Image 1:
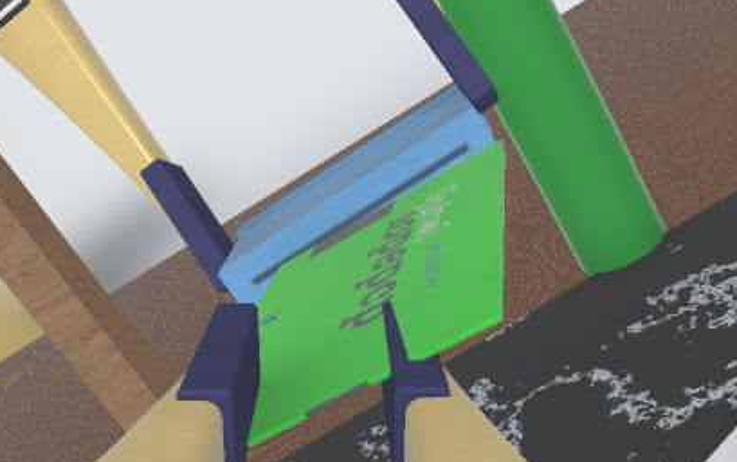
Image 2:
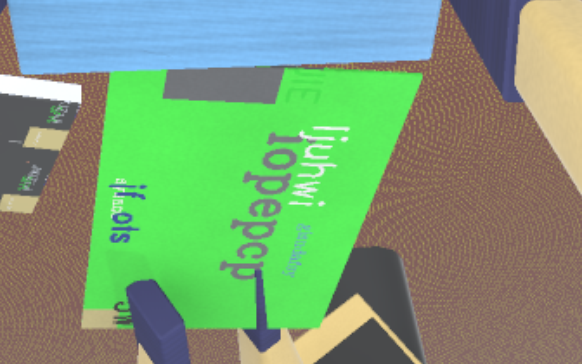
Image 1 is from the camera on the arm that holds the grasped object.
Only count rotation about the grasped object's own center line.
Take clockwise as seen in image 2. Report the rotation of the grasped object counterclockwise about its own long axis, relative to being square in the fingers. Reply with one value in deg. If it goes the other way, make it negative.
-32
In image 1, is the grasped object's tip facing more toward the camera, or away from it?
Away
